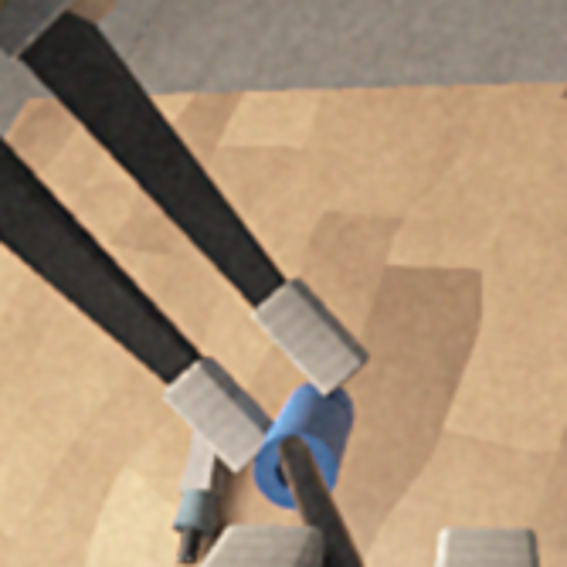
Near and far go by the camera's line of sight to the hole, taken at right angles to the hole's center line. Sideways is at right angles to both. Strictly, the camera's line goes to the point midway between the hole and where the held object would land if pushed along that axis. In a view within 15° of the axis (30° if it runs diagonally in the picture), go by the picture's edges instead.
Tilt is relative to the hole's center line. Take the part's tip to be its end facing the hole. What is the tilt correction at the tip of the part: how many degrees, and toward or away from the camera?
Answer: 7° toward the camera
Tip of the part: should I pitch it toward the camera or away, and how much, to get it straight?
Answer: Toward, 7°
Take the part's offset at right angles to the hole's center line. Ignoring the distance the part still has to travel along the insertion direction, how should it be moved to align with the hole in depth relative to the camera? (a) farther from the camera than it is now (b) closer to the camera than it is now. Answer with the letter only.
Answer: a
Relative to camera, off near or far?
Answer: Near
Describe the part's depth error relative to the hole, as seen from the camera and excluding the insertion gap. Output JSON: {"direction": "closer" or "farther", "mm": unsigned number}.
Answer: {"direction": "closer", "mm": 6.8}
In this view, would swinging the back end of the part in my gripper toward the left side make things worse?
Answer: No
